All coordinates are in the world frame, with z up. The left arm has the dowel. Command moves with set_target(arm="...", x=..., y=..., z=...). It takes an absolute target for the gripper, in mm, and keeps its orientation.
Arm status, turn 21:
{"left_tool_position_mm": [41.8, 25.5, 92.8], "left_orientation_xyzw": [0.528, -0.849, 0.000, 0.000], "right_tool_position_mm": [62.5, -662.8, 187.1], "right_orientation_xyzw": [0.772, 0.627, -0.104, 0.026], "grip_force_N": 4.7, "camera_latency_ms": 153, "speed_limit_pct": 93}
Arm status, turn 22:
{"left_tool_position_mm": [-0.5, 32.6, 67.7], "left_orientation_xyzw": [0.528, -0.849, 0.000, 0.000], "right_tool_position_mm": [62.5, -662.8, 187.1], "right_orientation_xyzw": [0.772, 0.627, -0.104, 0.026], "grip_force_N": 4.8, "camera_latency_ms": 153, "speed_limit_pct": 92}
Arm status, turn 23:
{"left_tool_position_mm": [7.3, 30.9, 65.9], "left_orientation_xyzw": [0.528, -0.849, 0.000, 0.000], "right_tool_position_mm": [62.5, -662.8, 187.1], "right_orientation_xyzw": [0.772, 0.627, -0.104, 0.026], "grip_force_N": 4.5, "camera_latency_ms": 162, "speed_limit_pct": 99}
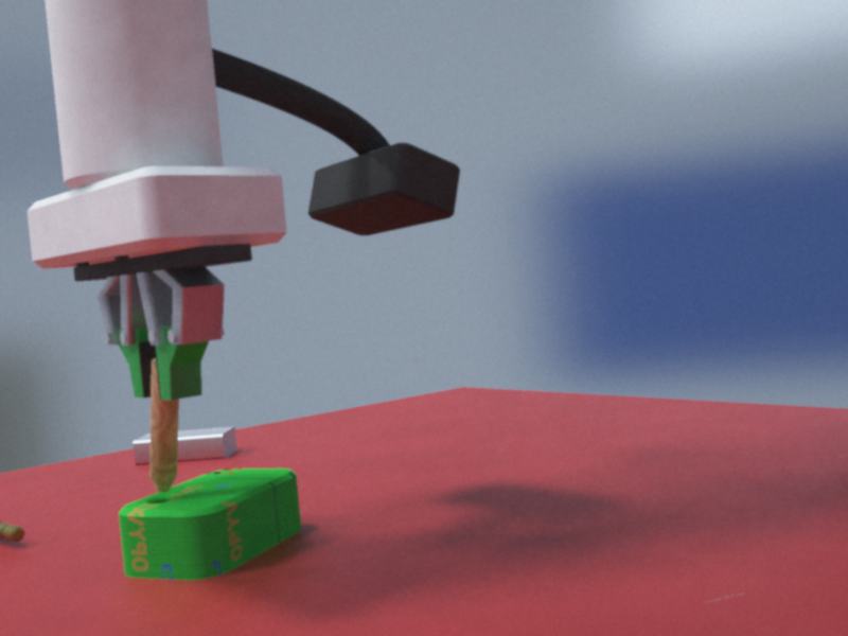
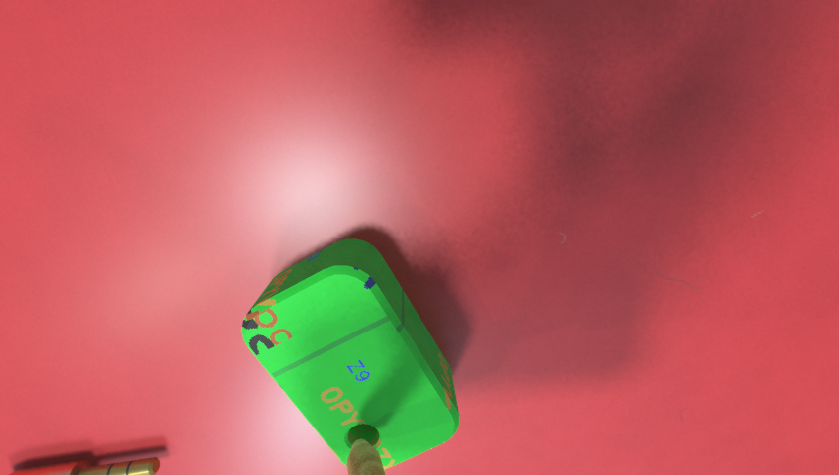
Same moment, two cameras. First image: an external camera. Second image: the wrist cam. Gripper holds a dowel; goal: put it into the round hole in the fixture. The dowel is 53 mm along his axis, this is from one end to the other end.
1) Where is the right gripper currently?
[62.5, -662.8, 187.1]

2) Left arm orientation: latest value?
[0.528, -0.849, 0.000, 0.000]

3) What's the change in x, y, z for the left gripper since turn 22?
[7.8, -1.7, -1.8]
